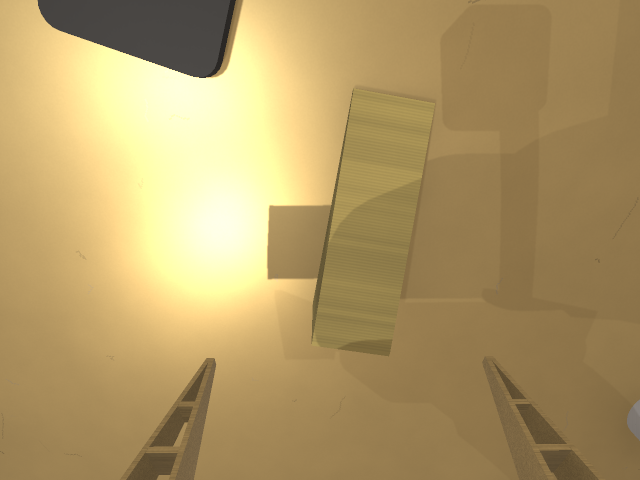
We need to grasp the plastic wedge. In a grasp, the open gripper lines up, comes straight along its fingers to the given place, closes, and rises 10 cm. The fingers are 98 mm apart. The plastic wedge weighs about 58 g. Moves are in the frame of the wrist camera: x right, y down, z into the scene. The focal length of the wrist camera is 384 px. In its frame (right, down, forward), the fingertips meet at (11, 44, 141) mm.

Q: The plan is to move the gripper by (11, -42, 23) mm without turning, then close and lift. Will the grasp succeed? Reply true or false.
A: true

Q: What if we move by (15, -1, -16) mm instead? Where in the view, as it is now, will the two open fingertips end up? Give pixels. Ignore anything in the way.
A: (246, 374) and (549, 372)

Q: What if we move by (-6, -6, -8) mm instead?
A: (193, 352) and (476, 349)

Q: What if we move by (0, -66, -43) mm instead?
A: (169, 154) and (555, 150)
